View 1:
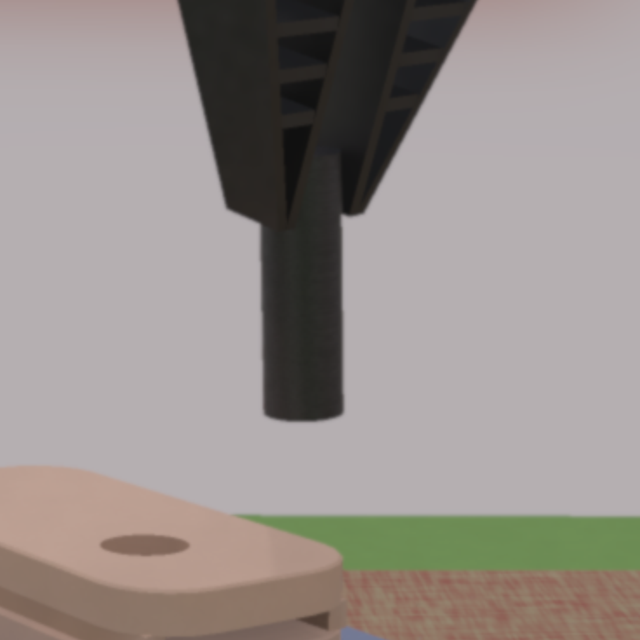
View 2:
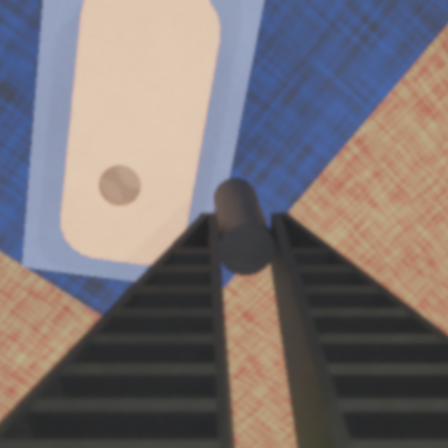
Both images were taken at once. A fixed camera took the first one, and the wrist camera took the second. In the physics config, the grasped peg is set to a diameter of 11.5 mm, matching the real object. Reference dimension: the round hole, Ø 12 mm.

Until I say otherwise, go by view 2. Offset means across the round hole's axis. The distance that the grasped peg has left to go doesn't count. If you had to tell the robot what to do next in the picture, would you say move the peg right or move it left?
I'd say move it left.
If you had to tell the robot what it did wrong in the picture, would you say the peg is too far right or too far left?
I'd say it's too far right.
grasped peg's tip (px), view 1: [303, 412]
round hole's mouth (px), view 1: [144, 545]
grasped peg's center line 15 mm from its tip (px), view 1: [302, 308]
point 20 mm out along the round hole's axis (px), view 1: [146, 396]
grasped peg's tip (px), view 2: [234, 198]
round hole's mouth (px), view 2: [119, 185]
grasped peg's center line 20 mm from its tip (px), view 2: [240, 223]
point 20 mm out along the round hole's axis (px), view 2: [115, 205]
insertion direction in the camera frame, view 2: [-0.08, -0.34, 0.94]
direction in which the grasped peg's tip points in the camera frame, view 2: [0.00, -0.36, 0.93]
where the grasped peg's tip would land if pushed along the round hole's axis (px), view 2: [228, 185]
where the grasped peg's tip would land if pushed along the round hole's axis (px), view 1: [301, 510]
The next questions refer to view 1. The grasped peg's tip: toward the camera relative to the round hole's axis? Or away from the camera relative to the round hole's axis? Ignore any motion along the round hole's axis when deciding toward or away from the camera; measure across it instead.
away
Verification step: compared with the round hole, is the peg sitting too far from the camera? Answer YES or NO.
YES
